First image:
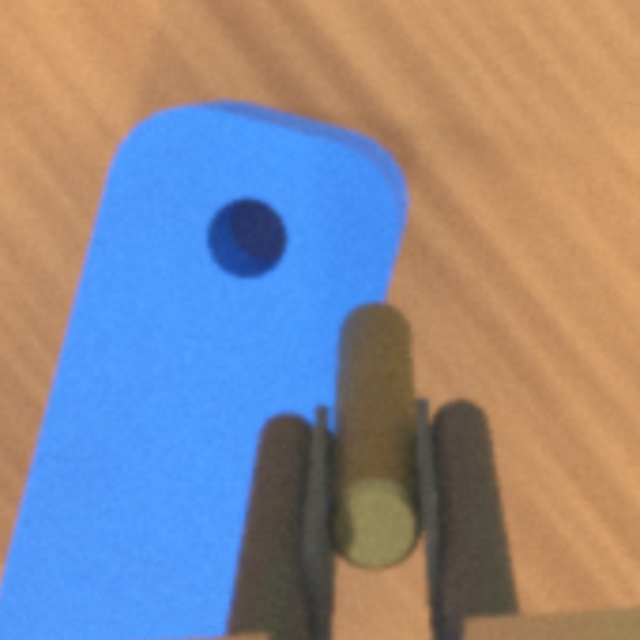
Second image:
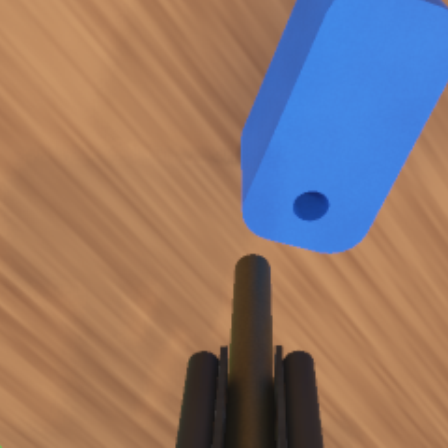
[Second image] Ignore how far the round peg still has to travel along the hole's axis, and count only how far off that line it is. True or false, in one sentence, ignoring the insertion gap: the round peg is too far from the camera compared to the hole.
False, it is not too far from the camera.
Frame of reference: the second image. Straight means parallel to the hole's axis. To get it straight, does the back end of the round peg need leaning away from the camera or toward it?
Away from the camera
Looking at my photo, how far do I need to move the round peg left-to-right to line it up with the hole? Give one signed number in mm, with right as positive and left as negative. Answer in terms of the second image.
+13.5 mm
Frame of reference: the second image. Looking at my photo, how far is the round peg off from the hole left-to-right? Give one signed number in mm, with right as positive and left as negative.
-13.5 mm
